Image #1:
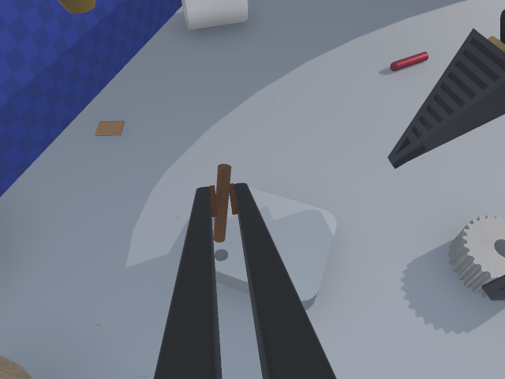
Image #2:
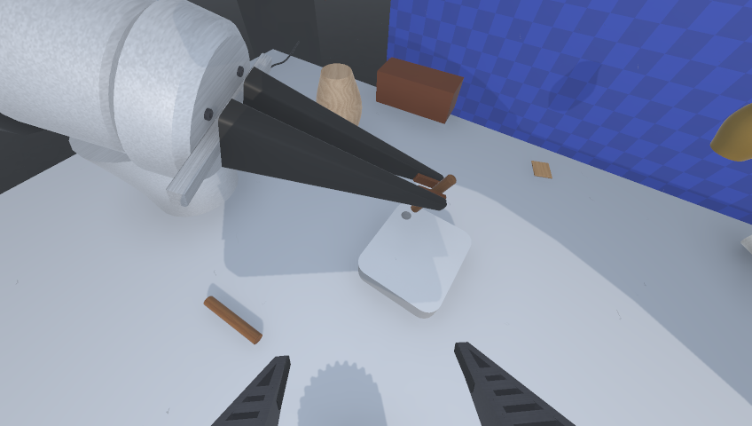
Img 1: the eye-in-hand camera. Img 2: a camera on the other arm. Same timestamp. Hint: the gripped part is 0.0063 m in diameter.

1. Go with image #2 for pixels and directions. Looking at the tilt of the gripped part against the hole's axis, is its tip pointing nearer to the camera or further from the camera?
Further
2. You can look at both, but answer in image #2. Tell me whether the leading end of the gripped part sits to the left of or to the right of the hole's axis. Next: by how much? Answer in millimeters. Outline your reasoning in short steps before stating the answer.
Tip at (414, 208), hole at (406, 215)
Gap along the axis ≈ 9.3 mm
Pushed straight in, it lands at (412, 215)
Its miss has a component of 6.2 px to the right
Scale that way ≈ 1.4 px/mm
Offset = 6.2 / 1.4 = 4.4 mm
Answer: Right, 4.4 mm
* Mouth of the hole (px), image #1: (221, 255)
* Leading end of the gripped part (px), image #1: (219, 238)
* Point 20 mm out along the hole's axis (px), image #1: (218, 235)
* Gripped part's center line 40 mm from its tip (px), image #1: (224, 170)
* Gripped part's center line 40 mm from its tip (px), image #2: (449, 180)
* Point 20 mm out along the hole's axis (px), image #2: (410, 198)
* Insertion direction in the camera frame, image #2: [-0.03, 0.57, 0.82]
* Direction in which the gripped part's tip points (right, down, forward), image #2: [-0.35, 0.37, 0.86]
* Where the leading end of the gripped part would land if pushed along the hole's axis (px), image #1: (220, 247)
